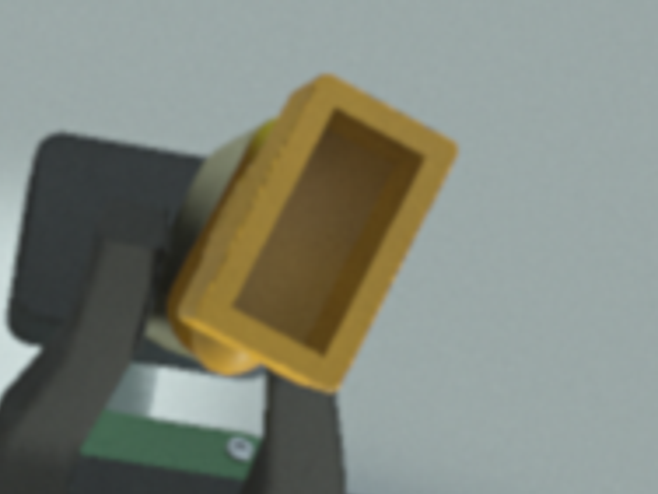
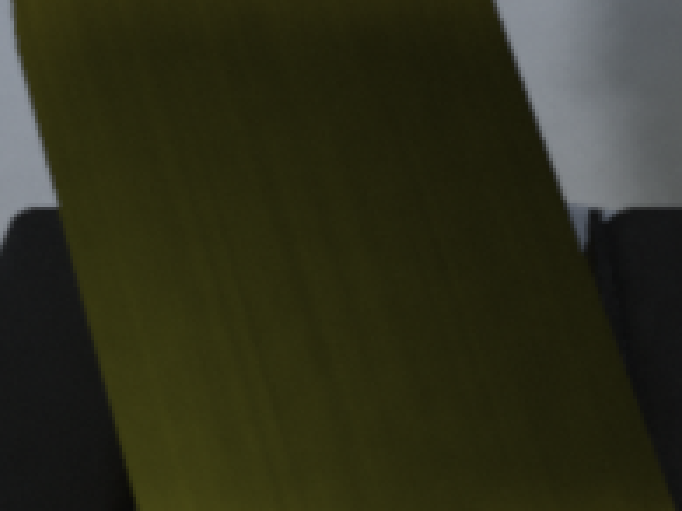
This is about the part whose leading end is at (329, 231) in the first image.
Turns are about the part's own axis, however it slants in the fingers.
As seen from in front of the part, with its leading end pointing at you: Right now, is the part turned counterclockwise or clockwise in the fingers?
clockwise
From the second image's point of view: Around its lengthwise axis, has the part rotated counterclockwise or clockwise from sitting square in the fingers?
counterclockwise
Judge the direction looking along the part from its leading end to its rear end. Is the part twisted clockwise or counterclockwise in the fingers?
clockwise
